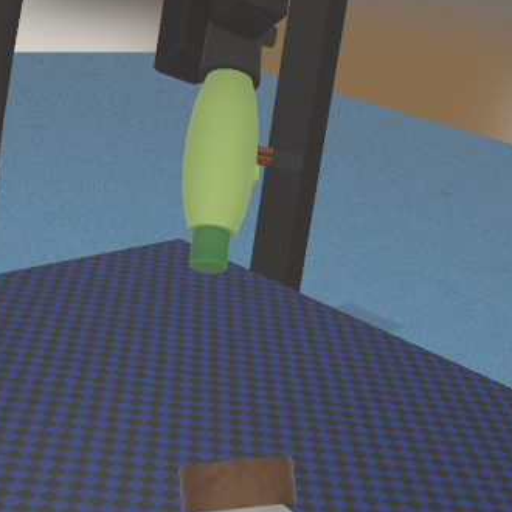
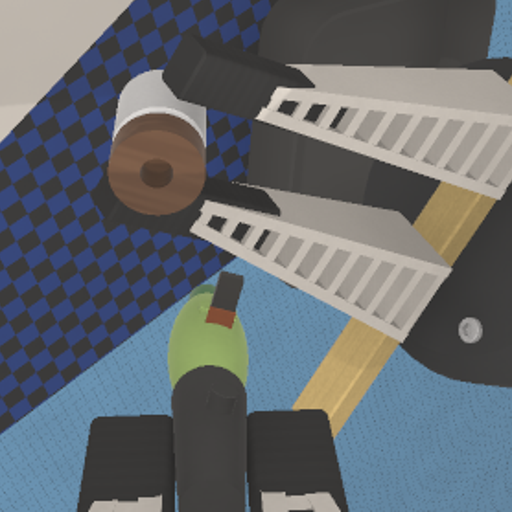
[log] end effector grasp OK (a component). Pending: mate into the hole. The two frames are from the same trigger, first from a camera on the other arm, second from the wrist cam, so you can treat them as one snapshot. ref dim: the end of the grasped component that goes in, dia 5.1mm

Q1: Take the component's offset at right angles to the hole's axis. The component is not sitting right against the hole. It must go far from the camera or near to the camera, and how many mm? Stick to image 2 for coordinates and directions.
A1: Near to the camera, by 5.5 mm.
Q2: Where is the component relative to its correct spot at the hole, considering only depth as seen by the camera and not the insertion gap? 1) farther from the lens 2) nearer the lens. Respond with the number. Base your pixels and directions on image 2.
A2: 1
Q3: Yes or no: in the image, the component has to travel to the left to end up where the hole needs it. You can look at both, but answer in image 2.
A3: Yes
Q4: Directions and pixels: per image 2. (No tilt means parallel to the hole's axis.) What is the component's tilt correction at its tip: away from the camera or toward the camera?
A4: The tip needs 12.1° toward the camera.
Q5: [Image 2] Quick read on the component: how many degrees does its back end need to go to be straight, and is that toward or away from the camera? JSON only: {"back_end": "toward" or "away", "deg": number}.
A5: {"back_end": "away", "deg": 12.1}
